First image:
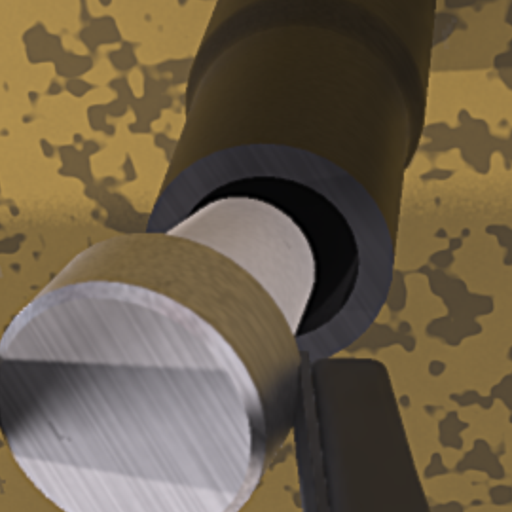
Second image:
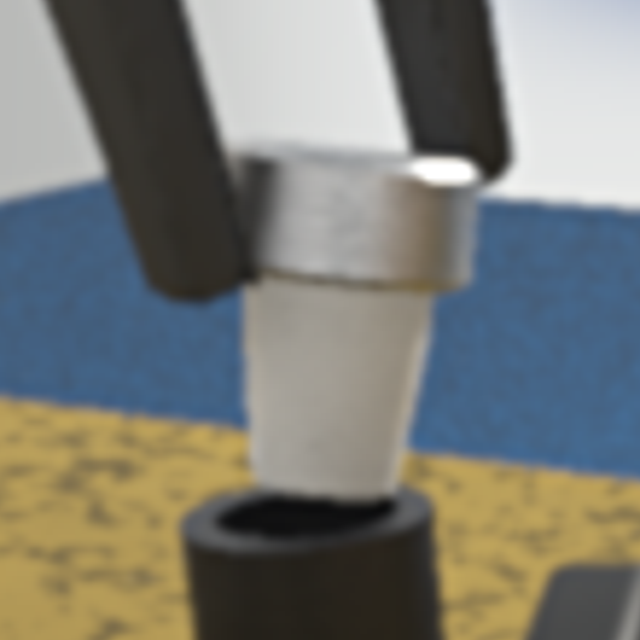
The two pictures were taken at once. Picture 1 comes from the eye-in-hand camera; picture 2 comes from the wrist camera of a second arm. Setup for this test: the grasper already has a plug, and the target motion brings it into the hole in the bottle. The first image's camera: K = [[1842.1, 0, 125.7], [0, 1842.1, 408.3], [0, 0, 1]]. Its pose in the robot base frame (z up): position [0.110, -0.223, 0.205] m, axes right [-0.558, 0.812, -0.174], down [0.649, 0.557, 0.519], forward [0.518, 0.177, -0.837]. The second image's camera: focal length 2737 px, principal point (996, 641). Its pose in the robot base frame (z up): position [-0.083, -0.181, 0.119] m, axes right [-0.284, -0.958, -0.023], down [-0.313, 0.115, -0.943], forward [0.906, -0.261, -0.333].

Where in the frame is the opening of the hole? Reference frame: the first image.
(267, 260)

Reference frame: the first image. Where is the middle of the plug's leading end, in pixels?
(246, 263)

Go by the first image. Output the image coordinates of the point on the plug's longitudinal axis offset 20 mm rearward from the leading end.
(174, 354)

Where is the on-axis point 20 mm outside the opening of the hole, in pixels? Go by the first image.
(242, 360)

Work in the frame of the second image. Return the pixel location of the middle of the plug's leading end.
(324, 483)

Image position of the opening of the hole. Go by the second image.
(307, 512)

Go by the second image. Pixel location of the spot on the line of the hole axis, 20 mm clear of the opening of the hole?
(285, 314)

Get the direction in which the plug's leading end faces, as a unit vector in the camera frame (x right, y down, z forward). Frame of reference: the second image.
[-0.13, 0.97, 0.19]

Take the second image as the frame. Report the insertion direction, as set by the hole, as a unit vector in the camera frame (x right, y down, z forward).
[0.02, 0.94, 0.33]

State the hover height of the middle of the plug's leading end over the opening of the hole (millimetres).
3

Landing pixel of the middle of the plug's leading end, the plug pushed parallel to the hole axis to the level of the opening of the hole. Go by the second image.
(326, 510)

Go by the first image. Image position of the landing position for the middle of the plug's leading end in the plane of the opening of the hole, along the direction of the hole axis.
(249, 250)

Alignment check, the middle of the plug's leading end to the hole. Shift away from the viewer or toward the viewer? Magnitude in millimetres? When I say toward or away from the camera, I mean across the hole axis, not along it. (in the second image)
0 mm

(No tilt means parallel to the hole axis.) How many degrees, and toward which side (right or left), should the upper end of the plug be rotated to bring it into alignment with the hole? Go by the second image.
10.4° to the left

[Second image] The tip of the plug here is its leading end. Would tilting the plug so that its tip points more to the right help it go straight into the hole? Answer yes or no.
yes

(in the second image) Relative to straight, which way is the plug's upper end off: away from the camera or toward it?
Its upper end is off away from the camera.

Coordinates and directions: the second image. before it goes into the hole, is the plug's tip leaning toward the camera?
yes
